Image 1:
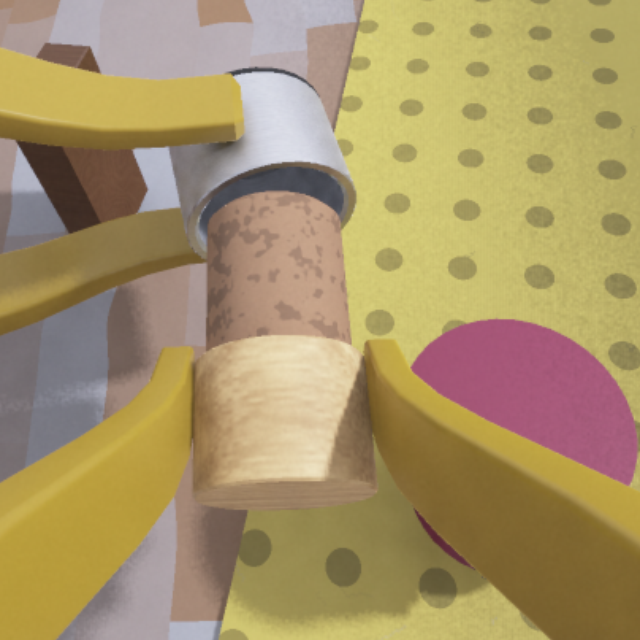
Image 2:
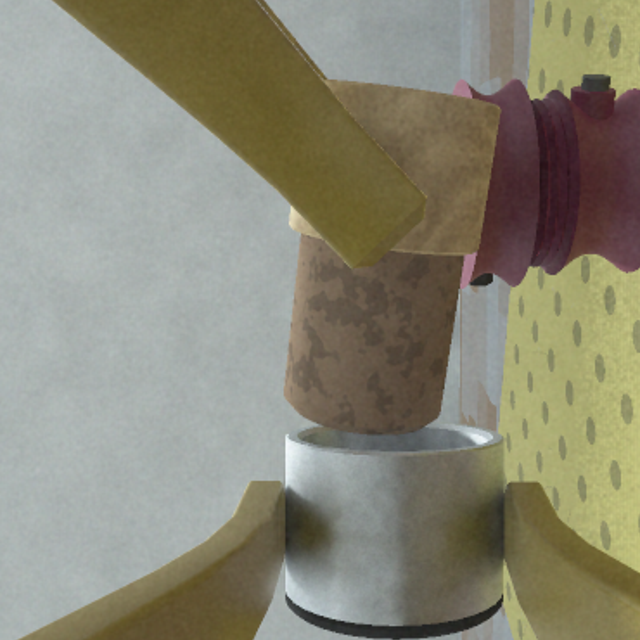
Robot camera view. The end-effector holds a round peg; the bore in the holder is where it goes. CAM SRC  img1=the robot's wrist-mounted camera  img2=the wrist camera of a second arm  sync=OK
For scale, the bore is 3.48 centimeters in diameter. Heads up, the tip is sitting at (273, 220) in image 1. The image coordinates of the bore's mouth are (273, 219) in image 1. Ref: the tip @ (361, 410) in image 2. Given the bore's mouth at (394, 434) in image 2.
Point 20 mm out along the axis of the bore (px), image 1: (294, 292)
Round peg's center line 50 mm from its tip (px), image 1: (283, 455)
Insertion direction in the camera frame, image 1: [-0.23, -0.76, 0.61]
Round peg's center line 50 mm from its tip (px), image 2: (397, 137)
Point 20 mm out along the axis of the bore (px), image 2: (395, 327)
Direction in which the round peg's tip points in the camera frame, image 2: [-0.13, 0.97, 0.22]
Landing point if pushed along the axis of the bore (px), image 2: (360, 435)
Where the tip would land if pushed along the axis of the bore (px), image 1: (268, 204)
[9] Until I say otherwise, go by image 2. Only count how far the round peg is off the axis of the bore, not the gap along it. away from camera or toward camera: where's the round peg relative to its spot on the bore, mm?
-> toward camera, 0.8 mm
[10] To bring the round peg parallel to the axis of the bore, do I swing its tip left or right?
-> Right
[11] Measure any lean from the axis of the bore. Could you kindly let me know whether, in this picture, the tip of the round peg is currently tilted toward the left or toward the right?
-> The tip is tilted toward the left.
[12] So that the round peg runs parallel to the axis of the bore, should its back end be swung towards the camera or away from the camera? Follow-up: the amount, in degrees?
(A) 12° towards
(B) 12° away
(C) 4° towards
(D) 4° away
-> B
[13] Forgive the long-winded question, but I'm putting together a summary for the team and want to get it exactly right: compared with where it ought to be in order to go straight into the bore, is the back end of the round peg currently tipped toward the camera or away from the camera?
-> Toward
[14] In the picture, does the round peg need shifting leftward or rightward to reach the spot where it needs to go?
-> It needs shifting rightward.
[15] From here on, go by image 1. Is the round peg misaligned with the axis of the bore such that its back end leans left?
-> Yes
